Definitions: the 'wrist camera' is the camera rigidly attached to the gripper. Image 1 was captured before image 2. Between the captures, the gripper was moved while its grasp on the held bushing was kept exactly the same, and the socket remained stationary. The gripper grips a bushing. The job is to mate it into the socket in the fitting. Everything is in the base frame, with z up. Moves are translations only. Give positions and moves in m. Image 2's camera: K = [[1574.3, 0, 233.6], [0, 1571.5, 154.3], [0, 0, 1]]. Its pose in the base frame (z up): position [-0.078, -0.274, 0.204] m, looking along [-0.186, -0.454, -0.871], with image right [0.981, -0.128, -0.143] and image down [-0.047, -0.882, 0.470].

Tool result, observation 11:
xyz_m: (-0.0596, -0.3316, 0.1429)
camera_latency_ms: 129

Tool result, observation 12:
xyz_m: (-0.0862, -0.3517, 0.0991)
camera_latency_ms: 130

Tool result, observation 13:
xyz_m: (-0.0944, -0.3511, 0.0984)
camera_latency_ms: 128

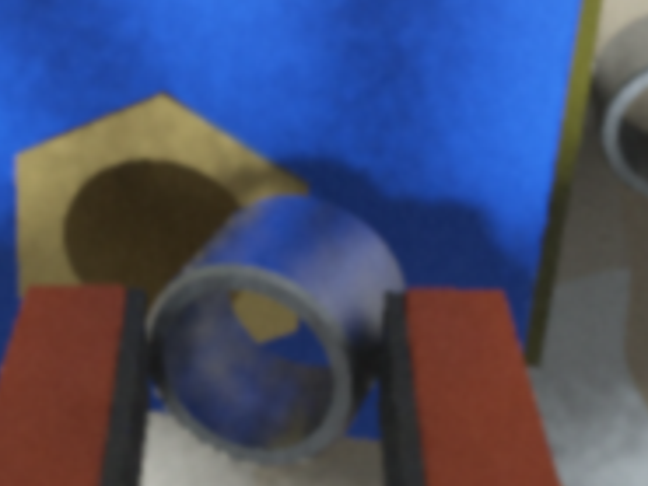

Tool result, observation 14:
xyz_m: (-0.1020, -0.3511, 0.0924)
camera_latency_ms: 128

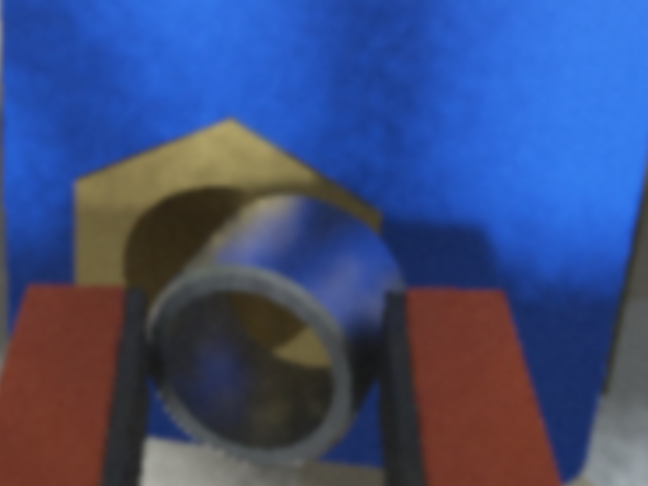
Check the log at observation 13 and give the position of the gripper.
(-0.0944, -0.3511, 0.0984)
